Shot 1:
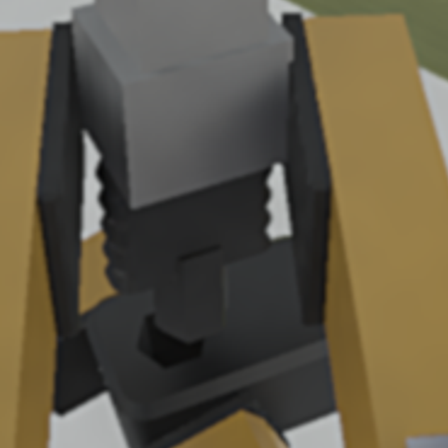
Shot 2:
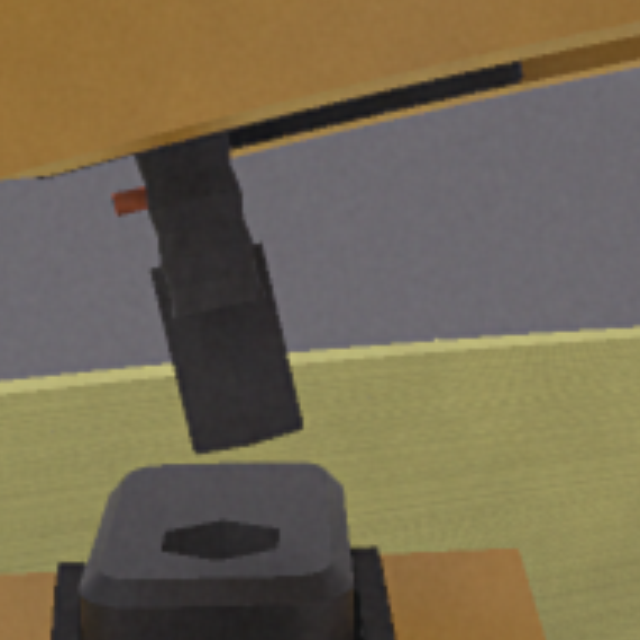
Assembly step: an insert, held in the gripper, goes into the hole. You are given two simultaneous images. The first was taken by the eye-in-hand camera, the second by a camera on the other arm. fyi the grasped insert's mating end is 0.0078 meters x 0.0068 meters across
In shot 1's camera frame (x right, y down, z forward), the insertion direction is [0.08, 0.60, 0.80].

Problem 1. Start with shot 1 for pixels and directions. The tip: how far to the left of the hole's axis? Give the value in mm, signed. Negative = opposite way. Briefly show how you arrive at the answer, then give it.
Tip at (191, 316), hole at (172, 336)
Gap along the axis ≈ 5.6 mm
Pushed straight in, it lands at (196, 342)
Its miss has a component of 22.8 px to the right
Scale that way ≈ 9.47 px/mm
Offset = 22.8 / 9.47 = 2.4 mm
Answer: -2.4
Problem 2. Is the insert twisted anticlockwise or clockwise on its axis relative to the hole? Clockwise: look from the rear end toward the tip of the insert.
anticlockwise
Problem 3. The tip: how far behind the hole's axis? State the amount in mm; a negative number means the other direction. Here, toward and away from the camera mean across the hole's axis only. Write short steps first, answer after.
Shot 1: tip at (191, 316), hole at (172, 336)
Shot 2: tip at (248, 439), hole at (220, 539)
Let g be the gap along the axis, d the offset away from shot 1's camera, and s the offset to the right in shot 1
s ≈ 2.4 mm
In shot 1 it looks 1.6 mm out along the axis: 0.5 g + 0.86 d - 0.01 s = 1.6
In shot 2 it looks 6.0 mm out along the axis: 0.95 g + 0.06 d + 0.3 s = 6.0
Solving: g = 5.6 mm, d = -1.4 mm
Answer: -1.4
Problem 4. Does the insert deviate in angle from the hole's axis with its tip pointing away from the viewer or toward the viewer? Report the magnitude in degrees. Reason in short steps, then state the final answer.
Tip at (191, 316)
30 mm back along its center line: (181, 74)
If it were straight, that would be at (157, 133)
The difference has a component of 59.7 px away from the viewer
At about 9.01 px/mm, that's 59.7 / 9.01 = 6.6 mm
Its rear end leans asin(6.6 / 30) = 13° that way, so its tip points toward the viewer
Answer: toward, 13 deg
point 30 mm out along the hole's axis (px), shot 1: (134, 166)
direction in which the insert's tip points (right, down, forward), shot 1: [0.01, 0.77, 0.64]
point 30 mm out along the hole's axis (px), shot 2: (203, 36)
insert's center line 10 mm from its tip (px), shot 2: (210, 278)
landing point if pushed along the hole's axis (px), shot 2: (251, 528)
